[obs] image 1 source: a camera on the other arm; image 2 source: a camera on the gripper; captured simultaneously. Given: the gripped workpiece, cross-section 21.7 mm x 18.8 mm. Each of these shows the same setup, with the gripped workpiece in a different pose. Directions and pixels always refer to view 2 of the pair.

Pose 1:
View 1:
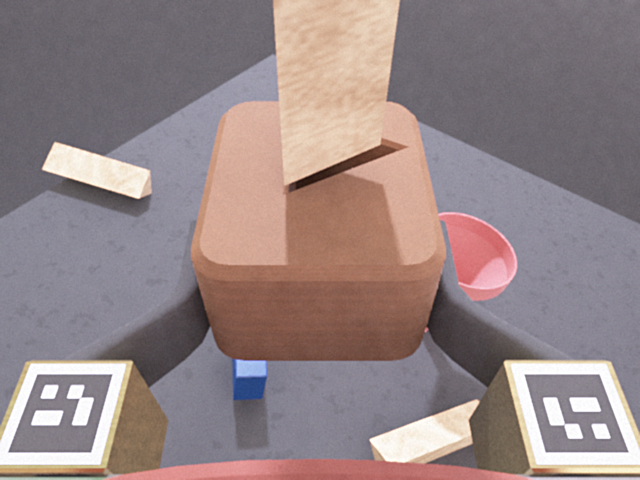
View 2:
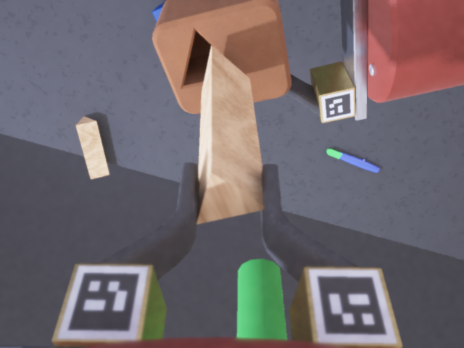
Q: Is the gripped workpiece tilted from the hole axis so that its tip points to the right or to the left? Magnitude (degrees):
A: left, 3 degrees
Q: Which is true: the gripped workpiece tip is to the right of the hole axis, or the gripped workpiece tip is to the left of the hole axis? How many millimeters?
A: right, 6.3 mm
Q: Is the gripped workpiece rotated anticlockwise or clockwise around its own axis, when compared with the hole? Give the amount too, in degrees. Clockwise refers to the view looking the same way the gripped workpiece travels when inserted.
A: anticlockwise, 2 degrees
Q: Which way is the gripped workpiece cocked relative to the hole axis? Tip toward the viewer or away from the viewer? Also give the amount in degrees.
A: away, 2 degrees
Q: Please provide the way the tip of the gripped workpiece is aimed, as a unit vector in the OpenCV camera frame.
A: [-0.04, -0.69, 0.72]

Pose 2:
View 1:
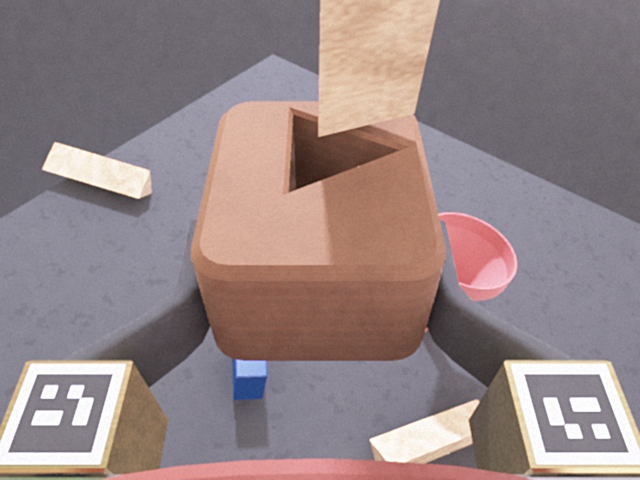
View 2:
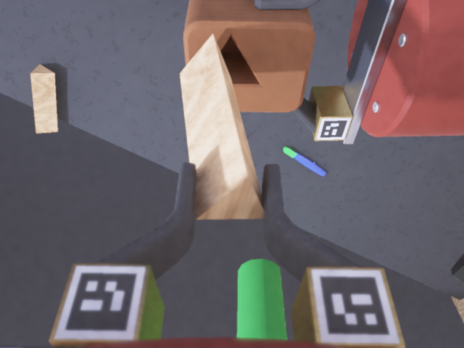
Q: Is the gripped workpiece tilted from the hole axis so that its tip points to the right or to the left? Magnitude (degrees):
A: left, 9 degrees
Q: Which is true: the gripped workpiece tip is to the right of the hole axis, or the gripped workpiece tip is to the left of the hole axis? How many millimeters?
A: left, 9.4 mm
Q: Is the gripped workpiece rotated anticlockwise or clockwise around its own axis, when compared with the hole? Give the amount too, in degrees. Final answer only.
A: clockwise, 11 degrees
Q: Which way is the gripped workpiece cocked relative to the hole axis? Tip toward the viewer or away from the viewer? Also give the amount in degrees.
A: away, 1 degree
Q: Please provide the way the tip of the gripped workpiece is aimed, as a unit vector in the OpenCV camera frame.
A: [-0.15, -0.75, 0.64]

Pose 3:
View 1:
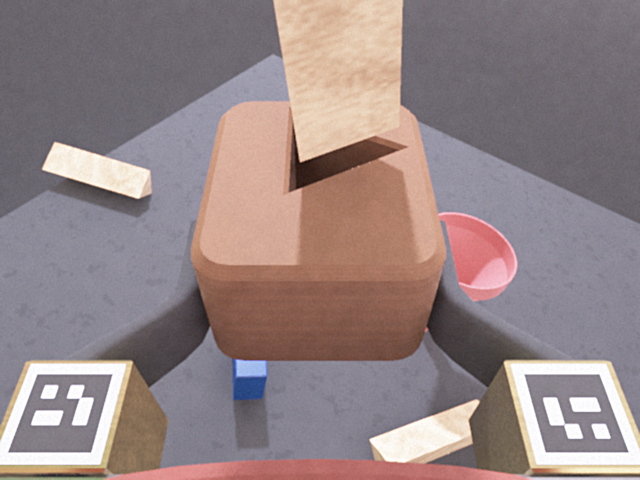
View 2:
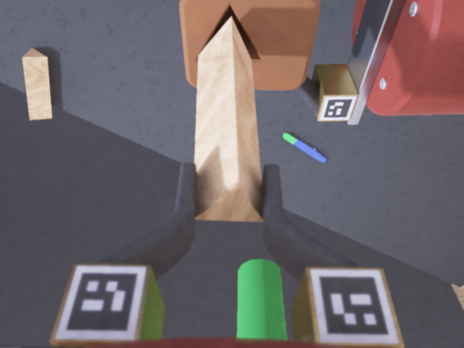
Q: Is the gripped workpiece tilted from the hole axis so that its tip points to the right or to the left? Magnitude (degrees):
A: left, 2 degrees
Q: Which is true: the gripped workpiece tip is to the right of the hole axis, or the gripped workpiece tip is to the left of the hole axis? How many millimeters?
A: left, 1.0 mm
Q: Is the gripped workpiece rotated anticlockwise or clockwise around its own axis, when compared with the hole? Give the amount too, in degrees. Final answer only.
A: clockwise, 7 degrees
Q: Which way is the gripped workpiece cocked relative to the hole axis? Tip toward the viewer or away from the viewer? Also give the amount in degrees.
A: toward, 6 degrees
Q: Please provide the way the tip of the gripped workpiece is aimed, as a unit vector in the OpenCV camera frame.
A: [-0.02, -0.84, 0.55]
